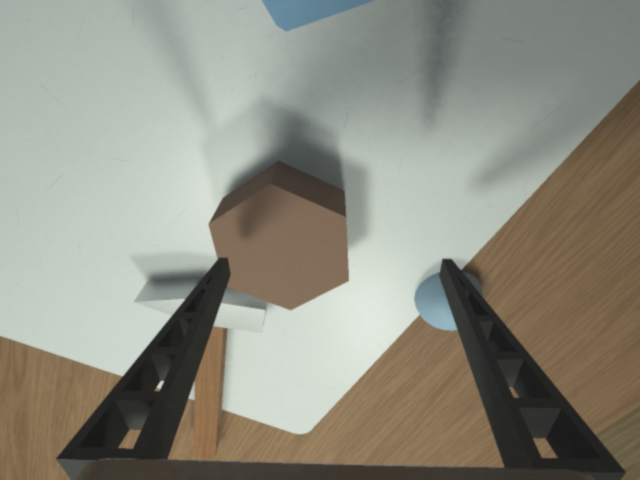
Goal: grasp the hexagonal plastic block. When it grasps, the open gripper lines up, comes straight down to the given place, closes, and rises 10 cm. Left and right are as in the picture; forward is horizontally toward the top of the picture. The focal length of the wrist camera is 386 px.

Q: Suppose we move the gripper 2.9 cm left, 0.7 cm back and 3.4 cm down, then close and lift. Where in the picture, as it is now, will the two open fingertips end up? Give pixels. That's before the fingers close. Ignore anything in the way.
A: [195, 240] and [374, 241]

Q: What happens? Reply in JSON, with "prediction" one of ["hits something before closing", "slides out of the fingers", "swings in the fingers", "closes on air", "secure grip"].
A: {"prediction": "secure grip"}

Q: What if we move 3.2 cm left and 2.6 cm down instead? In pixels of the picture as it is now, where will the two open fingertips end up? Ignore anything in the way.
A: [183, 237] and [370, 237]

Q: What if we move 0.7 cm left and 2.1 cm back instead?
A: [222, 297] and [421, 299]

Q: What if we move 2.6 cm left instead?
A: [178, 265] and [387, 266]

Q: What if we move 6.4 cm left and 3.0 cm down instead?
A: [129, 232] and [313, 233]

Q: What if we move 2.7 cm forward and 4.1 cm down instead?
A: [240, 183] and [431, 183]

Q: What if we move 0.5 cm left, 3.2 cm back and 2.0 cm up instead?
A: [217, 341] and [428, 343]
